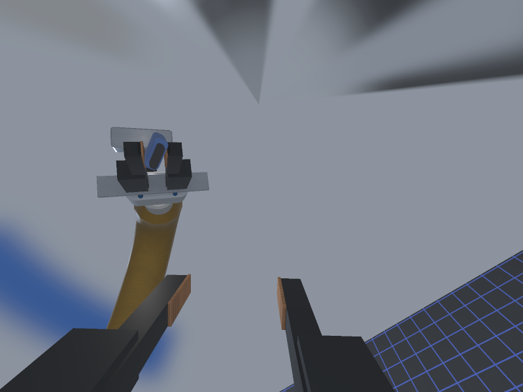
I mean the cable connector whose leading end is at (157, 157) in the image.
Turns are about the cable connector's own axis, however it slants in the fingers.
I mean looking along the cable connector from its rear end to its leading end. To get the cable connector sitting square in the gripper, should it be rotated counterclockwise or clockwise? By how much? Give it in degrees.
Clockwise, 25°
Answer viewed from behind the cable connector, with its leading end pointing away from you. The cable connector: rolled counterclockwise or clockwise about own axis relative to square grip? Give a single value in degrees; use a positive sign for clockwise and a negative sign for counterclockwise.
-25
